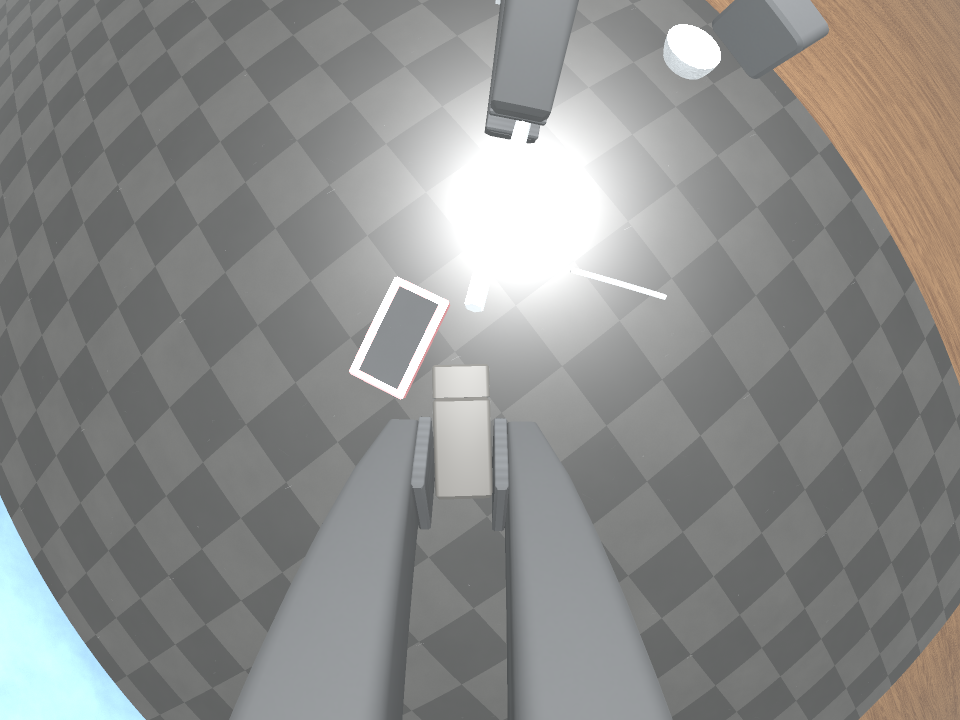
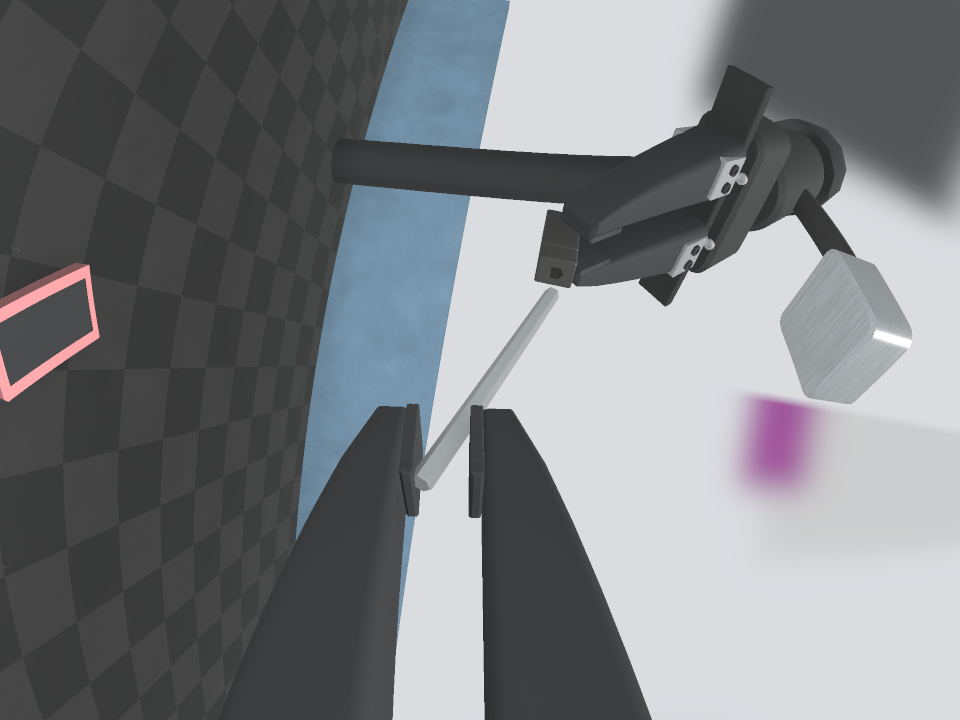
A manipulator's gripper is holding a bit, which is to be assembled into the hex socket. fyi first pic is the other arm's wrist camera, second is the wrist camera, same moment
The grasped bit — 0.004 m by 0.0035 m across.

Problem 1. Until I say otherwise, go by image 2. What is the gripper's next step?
Swing the bit's rear end 13 degrees right and 16 degrees away from the camera, pivoting on its tip. Twist it 10 degrees counterclockwise, as seen from its rear end. Shift the bit 2.8 mm away from the camera. Then slide it straight in.
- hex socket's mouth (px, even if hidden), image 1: (460, 367)
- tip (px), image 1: (473, 308)
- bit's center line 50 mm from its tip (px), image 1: (520, 134)
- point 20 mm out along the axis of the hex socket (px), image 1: (458, 264)
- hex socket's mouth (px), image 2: (555, 273)
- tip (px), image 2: (552, 293)
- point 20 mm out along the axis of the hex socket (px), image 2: (547, 324)
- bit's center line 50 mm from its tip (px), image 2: (472, 409)
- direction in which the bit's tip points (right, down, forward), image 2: [0.40, -0.53, 0.75]
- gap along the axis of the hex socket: 11.2 mm
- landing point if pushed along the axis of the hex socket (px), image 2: (556, 265)
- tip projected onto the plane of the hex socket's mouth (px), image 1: (475, 366)

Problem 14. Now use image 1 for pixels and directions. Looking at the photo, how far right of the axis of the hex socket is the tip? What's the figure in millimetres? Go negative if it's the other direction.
2.8

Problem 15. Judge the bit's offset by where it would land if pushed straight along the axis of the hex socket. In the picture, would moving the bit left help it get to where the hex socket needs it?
Yes
